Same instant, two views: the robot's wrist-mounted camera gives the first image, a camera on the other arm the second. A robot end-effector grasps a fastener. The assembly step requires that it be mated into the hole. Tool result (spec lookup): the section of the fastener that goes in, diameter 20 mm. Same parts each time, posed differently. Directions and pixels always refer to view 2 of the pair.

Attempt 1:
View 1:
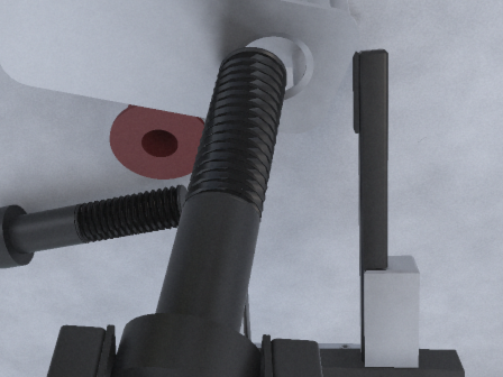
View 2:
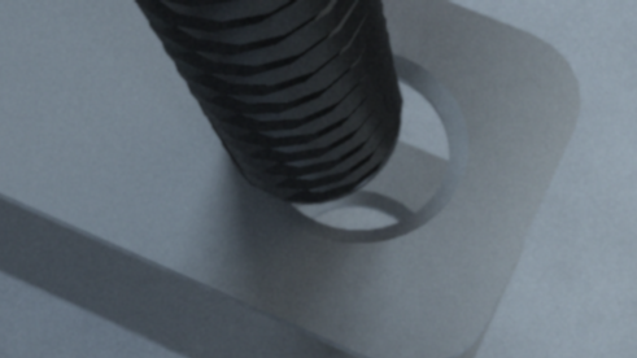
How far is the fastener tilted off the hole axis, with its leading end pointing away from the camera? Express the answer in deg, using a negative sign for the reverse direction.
4
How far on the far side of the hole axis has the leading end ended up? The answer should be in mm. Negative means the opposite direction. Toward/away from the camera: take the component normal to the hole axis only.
1.2
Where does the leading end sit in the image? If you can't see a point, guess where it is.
(315, 125)
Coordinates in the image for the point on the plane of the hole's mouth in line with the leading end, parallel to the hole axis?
(315, 133)

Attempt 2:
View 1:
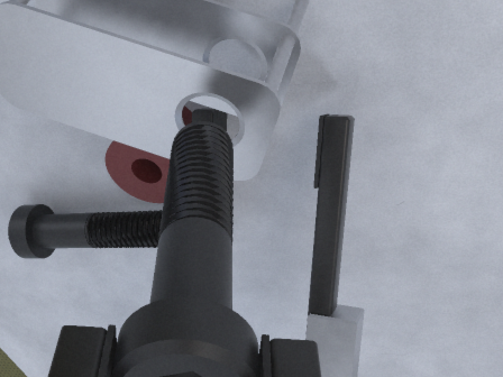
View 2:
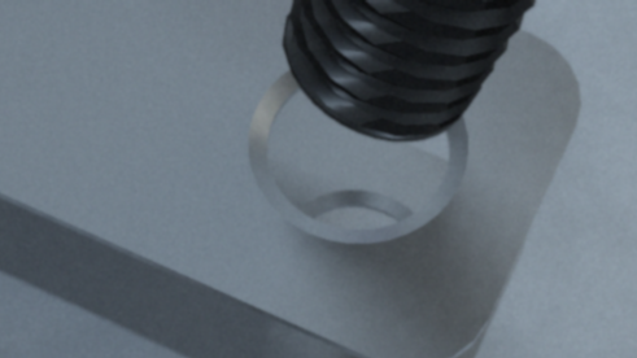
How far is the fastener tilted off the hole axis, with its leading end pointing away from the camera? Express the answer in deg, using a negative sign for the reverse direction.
-9
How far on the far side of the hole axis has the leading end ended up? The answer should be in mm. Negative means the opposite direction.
0.7
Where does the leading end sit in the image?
(378, 64)
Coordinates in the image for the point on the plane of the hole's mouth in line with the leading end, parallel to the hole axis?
(374, 137)

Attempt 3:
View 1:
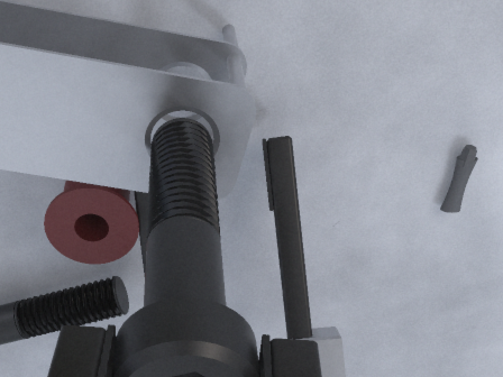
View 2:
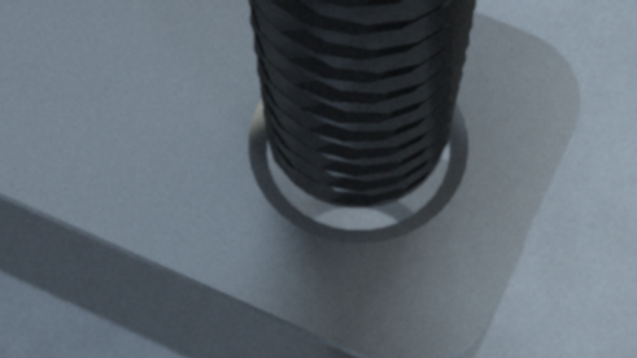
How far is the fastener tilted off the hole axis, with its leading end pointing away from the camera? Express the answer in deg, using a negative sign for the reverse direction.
1
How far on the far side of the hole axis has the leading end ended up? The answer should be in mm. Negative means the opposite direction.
0.1
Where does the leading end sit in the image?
(358, 130)
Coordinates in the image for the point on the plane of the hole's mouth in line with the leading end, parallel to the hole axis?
(357, 141)

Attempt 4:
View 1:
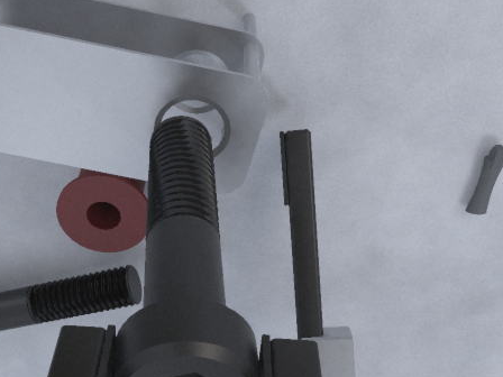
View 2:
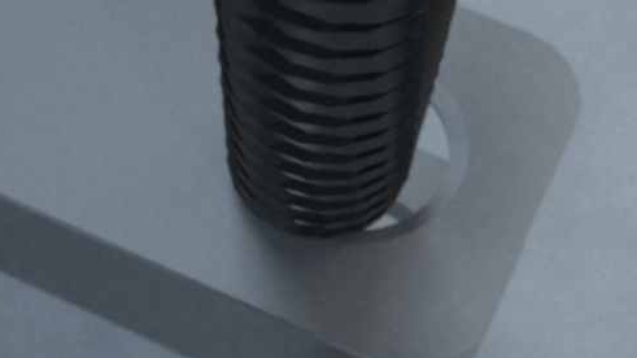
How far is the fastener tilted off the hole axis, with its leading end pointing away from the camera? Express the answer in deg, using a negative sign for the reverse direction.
1
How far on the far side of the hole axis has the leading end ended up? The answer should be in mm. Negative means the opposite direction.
-2.7
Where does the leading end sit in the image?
(318, 161)
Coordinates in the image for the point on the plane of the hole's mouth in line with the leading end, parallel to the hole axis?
(318, 164)
